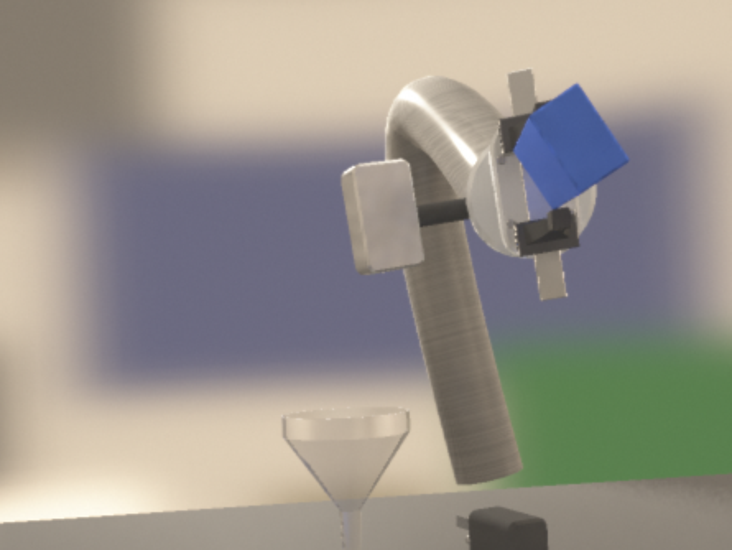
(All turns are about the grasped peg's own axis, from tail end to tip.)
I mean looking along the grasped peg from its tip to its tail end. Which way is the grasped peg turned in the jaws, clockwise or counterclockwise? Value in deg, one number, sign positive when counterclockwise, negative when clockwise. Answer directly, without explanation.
25
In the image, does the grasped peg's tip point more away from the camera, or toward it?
Toward
